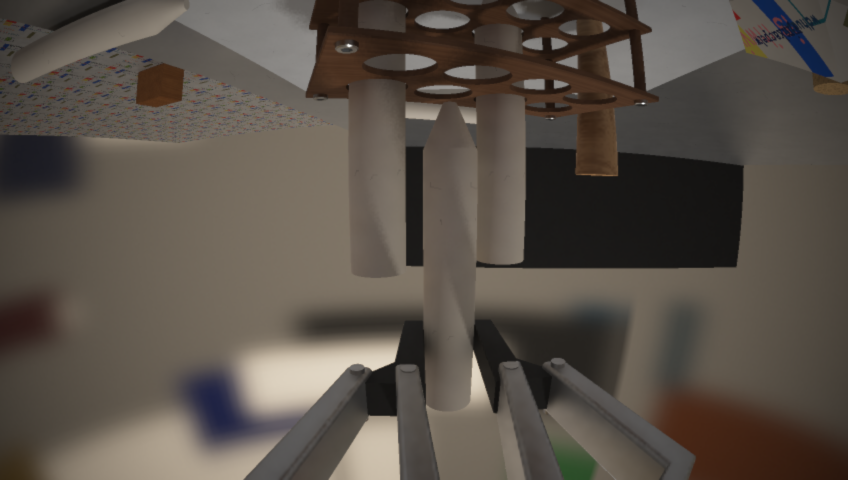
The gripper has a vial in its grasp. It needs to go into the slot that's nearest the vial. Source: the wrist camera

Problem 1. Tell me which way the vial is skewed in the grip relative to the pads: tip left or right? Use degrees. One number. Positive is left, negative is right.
0
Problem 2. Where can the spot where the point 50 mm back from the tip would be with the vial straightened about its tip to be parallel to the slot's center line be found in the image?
(450, 235)
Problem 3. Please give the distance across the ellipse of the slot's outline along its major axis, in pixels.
58 px
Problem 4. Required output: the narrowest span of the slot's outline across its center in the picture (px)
14 px
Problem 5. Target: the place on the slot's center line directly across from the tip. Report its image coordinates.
(443, 104)
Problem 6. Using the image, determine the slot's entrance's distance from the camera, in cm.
14.6 cm
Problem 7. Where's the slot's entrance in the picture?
(443, 92)
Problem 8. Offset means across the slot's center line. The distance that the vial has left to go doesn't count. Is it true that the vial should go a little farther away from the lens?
Yes
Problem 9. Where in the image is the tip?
(449, 103)
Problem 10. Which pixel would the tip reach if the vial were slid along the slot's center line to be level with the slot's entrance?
(449, 90)
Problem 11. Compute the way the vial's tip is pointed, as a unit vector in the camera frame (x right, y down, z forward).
[0.00, -0.99, -0.15]
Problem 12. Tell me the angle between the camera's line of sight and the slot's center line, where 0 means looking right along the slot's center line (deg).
76 deg
